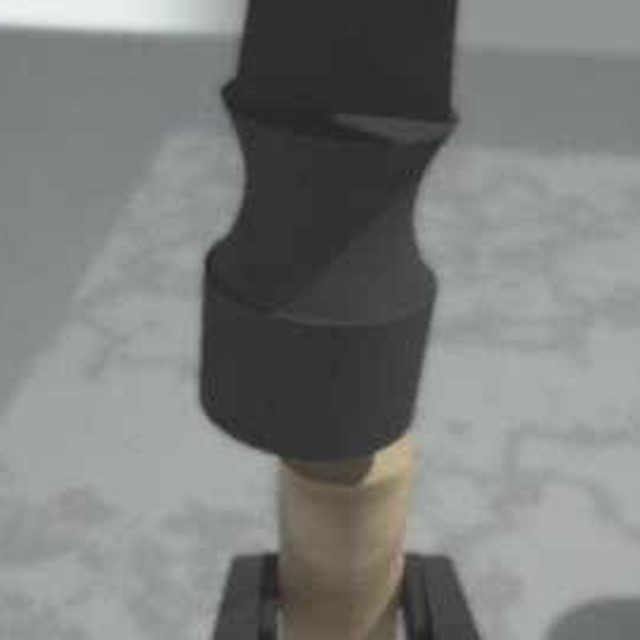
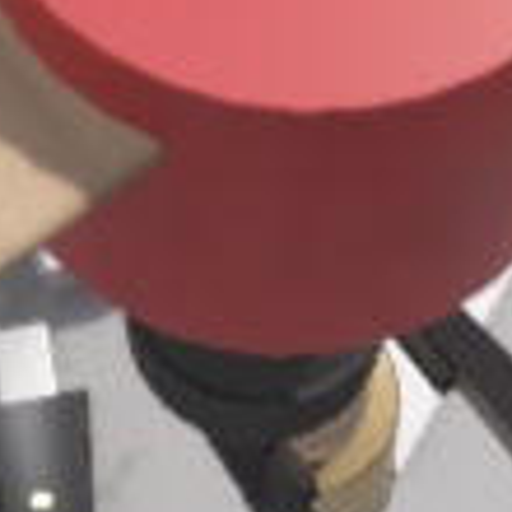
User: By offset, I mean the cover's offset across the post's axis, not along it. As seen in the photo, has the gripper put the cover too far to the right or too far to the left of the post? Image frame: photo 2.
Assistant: It has put it too far to the left.

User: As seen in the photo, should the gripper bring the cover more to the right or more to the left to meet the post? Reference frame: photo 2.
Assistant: It should bring it more to the right.

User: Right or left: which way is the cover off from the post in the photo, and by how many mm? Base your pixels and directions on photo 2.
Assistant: Left, 2.9 mm

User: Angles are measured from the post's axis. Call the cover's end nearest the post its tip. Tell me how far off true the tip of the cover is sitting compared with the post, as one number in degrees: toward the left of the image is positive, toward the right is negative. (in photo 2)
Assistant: 4°

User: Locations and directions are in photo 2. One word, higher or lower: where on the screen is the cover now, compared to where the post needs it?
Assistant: lower

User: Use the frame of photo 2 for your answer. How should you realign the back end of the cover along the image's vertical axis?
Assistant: Tilt it down

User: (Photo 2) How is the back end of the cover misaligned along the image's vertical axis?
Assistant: Tilted up

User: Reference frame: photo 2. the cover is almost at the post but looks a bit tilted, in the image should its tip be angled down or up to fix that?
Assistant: its tip should be angled up.
